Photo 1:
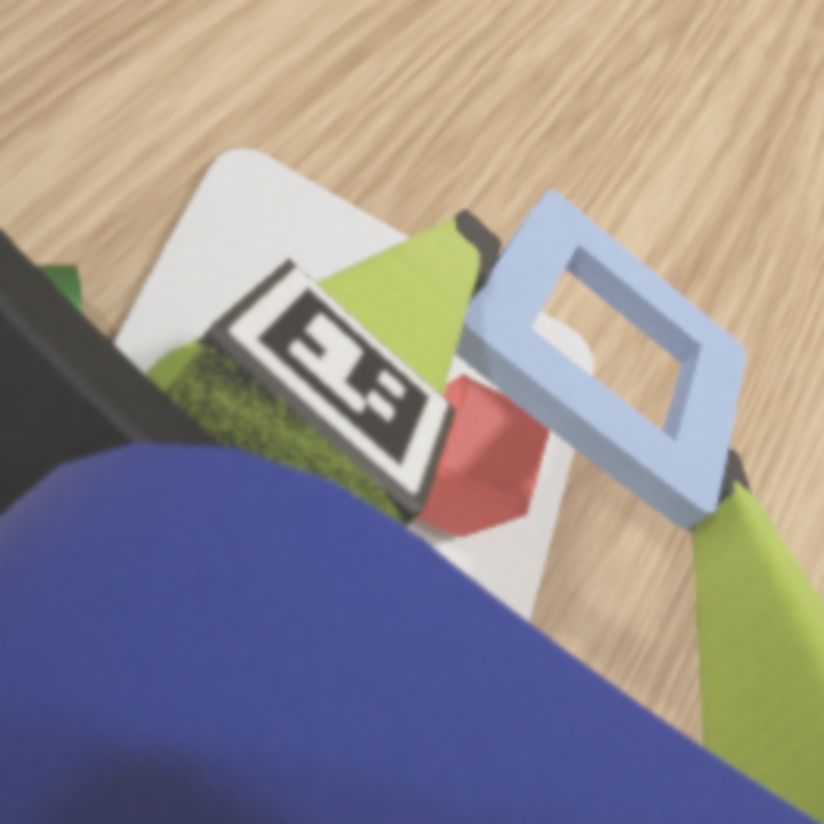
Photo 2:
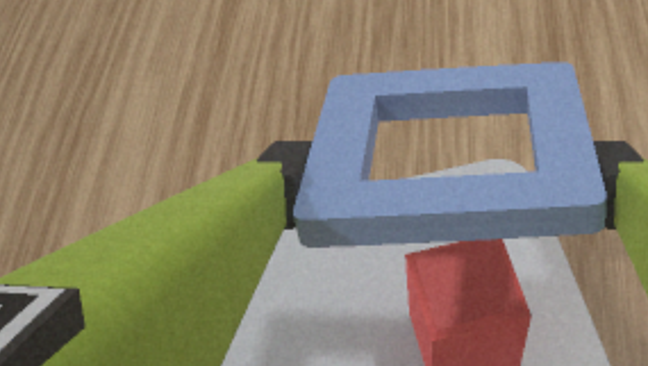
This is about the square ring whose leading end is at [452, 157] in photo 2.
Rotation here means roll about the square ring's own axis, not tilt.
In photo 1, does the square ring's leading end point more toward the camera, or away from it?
Away

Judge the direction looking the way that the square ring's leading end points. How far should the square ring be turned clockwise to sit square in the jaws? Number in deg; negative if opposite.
-1
